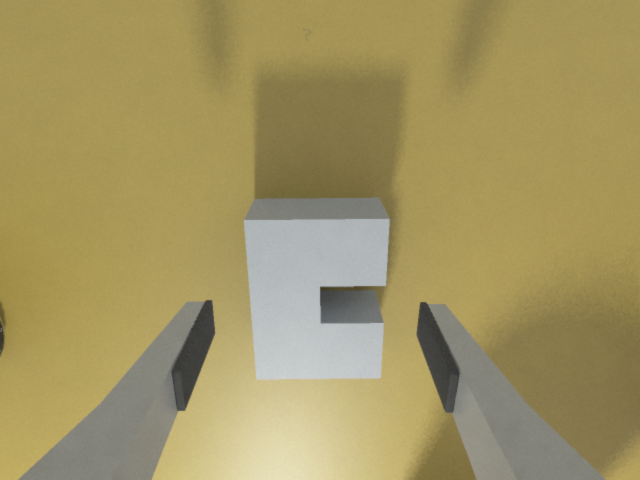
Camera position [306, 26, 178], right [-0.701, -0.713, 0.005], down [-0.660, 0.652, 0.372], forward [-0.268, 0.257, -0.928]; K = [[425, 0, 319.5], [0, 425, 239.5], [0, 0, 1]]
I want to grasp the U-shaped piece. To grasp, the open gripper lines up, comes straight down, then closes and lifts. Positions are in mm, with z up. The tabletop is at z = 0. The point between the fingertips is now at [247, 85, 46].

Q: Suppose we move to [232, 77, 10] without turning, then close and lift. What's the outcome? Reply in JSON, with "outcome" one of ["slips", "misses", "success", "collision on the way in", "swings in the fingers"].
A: {"outcome": "collision on the way in"}

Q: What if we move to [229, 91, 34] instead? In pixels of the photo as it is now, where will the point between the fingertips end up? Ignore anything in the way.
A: [337, 336]

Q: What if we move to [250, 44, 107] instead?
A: [450, 352]

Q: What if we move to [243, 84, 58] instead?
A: [328, 342]
